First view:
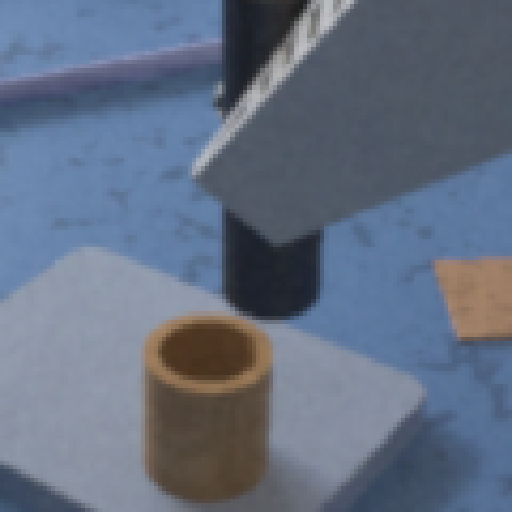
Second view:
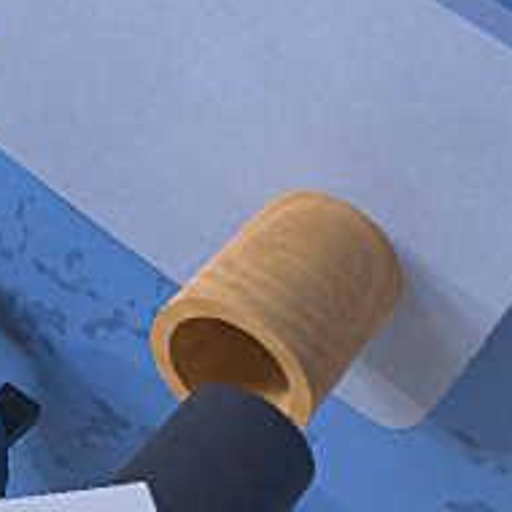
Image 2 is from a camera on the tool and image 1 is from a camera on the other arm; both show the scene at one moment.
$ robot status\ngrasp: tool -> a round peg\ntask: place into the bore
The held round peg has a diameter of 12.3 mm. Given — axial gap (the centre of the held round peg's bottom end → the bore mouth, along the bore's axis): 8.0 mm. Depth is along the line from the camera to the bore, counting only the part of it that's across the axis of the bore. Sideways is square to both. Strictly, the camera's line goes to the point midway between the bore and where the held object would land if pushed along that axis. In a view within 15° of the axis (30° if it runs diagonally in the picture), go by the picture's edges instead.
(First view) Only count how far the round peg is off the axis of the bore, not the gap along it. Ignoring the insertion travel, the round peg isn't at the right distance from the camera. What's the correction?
Bring it closer to the camera.
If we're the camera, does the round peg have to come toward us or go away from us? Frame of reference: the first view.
toward us
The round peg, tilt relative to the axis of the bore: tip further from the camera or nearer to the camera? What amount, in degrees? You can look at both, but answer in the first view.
2 deg further
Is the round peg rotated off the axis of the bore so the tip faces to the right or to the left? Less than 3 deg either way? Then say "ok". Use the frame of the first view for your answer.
ok
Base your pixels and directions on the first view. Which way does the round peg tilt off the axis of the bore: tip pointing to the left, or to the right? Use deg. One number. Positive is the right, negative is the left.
1
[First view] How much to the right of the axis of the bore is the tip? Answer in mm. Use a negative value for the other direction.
7.6
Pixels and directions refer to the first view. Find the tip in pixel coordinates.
x=271, y=294
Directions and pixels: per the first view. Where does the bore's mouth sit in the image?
x=208, y=351
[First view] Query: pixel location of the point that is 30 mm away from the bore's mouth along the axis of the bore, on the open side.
x=212, y=145
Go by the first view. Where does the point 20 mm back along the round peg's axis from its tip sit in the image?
x=274, y=158
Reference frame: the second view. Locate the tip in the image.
x=252, y=436
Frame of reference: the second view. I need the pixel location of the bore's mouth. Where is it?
x=228, y=373
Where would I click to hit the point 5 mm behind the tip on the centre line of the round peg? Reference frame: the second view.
x=219, y=476
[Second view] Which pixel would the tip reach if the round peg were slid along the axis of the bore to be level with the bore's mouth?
x=300, y=377
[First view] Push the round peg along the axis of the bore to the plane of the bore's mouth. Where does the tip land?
x=268, y=346
